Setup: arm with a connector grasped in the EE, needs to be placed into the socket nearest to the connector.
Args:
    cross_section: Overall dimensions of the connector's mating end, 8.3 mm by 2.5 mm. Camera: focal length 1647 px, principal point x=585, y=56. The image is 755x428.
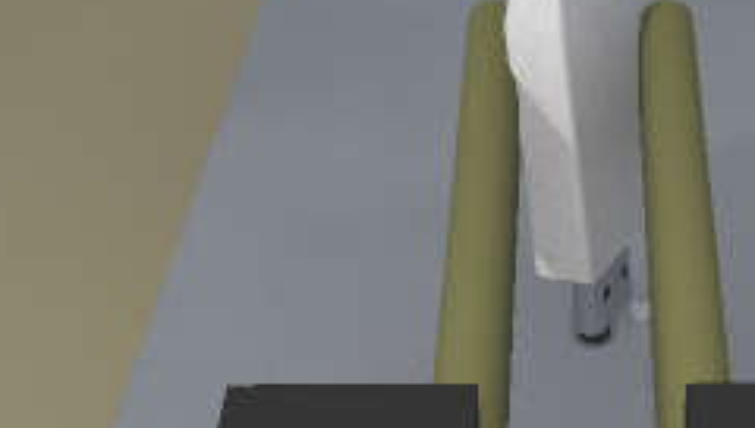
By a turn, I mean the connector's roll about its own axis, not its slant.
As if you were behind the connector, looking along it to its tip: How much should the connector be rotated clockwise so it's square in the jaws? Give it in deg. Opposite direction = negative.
-26
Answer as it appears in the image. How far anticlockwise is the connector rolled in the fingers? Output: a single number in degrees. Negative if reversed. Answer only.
-26
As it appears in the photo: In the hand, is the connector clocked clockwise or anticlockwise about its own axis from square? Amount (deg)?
clockwise, 26°
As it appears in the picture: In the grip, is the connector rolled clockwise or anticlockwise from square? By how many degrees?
clockwise, 26°
